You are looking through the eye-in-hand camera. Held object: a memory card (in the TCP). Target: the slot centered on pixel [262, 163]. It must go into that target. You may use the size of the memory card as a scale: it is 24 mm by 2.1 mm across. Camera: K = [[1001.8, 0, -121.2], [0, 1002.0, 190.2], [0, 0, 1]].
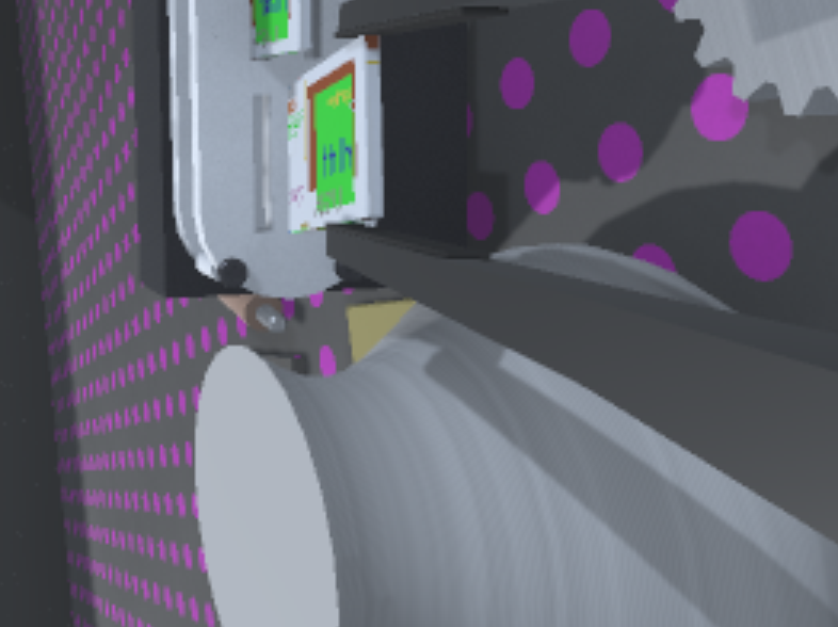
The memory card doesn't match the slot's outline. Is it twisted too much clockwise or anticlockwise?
clockwise

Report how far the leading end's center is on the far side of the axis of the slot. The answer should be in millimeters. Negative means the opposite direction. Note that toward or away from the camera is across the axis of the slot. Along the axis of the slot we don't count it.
-4

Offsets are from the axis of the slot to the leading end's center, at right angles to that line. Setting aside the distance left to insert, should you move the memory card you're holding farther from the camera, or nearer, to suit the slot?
Farther

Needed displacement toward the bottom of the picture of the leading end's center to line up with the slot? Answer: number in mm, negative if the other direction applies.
1

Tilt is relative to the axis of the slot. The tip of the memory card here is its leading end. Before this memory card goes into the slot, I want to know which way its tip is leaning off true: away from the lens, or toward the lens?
Away from the lens

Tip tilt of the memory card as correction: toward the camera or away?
As correction, the tip should be tilted 7° toward the camera.

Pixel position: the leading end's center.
(295, 159)

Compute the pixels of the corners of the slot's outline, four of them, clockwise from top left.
(252, 94), (270, 94), (273, 231), (254, 232)

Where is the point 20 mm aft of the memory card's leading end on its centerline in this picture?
(340, 139)

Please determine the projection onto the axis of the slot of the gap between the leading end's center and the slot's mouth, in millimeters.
23 mm

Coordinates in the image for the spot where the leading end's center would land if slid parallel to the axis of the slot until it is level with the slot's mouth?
(242, 154)
